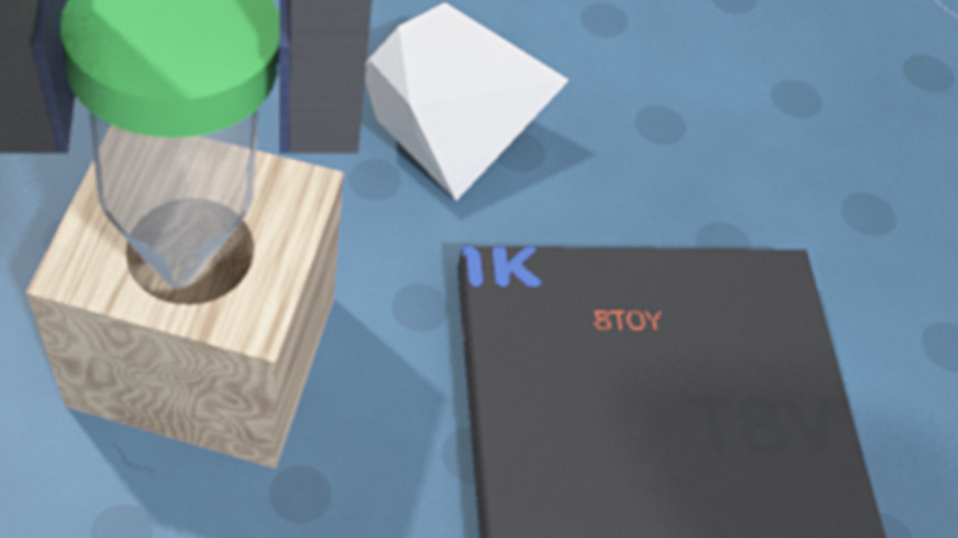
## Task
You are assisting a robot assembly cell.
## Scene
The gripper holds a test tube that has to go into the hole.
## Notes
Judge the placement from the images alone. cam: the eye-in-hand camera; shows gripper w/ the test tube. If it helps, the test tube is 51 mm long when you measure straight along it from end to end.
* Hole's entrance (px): [190, 250]
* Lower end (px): [178, 273]
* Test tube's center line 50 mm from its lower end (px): [172, 29]
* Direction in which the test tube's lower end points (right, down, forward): [-0.05, 0.61, 0.79]
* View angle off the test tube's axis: 38°
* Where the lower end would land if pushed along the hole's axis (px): [187, 338]
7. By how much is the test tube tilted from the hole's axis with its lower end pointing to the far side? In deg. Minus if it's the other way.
-5
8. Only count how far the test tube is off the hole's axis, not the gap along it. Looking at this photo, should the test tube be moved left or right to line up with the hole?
It should be moved right.
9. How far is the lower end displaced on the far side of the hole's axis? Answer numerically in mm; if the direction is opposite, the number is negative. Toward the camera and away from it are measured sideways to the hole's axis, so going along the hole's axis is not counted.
-18.2
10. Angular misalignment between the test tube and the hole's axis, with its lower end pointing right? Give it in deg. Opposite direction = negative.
-4
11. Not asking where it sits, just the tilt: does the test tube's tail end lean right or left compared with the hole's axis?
Right
